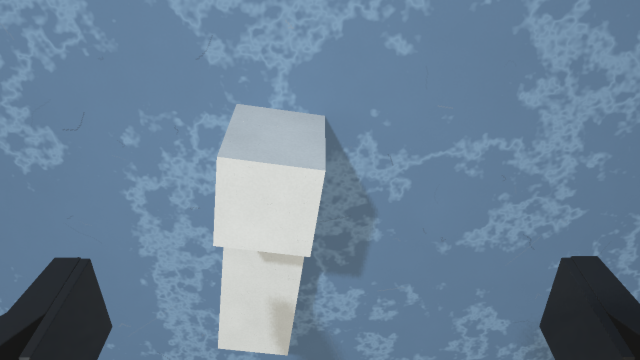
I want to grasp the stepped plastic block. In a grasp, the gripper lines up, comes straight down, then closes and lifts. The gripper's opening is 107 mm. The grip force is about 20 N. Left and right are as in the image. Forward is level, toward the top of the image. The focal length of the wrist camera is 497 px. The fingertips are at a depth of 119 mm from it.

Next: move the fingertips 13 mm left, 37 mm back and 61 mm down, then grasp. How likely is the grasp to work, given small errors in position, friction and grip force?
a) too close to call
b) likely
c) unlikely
a

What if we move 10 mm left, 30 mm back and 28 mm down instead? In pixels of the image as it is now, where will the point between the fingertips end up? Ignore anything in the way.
(291, 298)

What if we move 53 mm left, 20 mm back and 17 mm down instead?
(142, 300)

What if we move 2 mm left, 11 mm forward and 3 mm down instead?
(315, 252)

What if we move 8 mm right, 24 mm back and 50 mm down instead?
(345, 240)

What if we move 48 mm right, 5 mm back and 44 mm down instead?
(474, 206)
